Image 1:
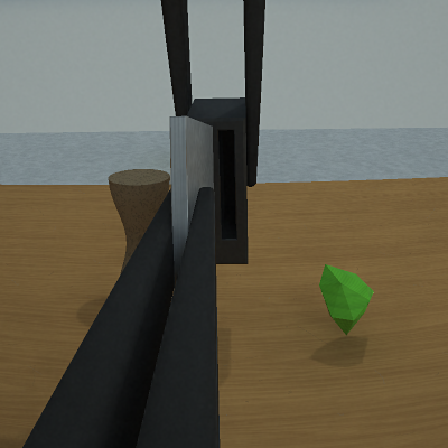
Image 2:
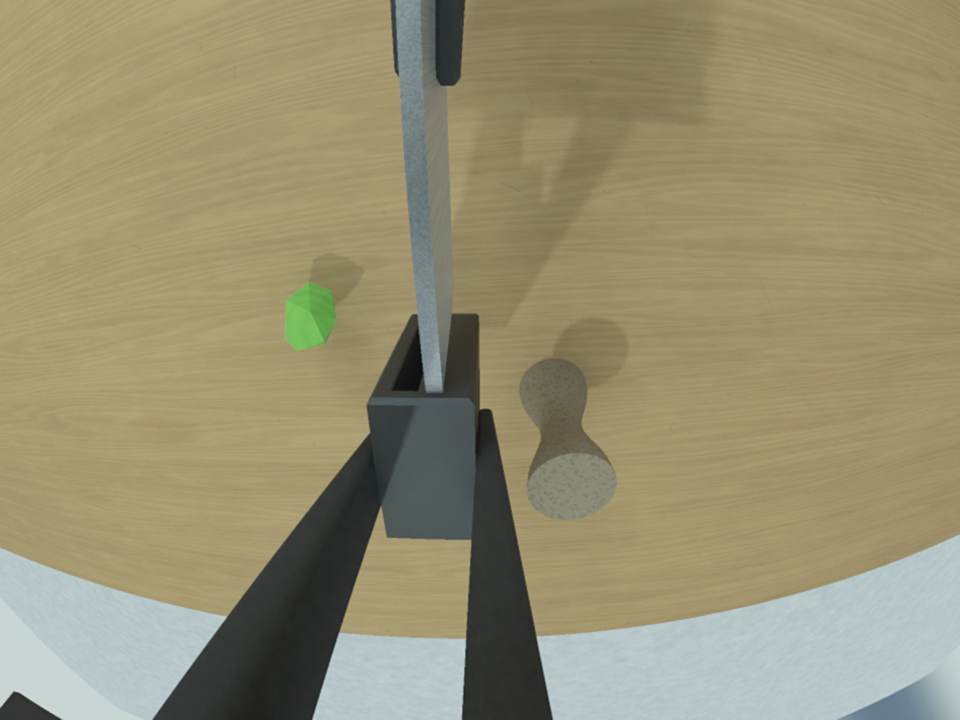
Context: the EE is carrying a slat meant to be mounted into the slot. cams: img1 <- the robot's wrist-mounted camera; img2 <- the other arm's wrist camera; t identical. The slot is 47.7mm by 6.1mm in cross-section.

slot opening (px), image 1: [227, 186]
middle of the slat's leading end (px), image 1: [208, 183]
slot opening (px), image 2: [418, 351]
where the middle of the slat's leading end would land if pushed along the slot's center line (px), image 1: [209, 178]

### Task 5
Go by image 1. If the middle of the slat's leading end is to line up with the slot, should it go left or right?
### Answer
right

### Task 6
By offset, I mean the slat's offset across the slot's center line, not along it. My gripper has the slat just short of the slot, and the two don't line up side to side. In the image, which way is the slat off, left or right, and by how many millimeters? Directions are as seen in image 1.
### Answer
Left, 7.6 mm
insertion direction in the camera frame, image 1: [0.02, -0.26, 0.96]
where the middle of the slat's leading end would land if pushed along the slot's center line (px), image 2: [443, 356]
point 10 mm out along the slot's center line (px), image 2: [416, 316]
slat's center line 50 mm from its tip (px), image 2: [430, 139]

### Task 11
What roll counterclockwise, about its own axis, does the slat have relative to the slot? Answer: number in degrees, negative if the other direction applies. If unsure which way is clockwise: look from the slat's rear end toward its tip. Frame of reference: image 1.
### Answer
0

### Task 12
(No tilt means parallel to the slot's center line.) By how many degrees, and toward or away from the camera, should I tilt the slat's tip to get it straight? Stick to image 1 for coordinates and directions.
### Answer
16 degrees, toward the camera.
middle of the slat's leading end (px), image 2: [442, 334]
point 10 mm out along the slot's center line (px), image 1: [226, 196]

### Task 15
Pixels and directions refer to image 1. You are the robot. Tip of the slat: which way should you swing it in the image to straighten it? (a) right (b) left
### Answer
b
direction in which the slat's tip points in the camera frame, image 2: [0.00, 0.79, 0.62]

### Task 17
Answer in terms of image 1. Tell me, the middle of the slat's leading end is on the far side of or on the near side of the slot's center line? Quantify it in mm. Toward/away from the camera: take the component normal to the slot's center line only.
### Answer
near side, 2.7 mm

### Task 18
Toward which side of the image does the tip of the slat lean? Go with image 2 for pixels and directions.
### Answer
Right

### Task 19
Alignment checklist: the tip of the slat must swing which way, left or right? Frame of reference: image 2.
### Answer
left
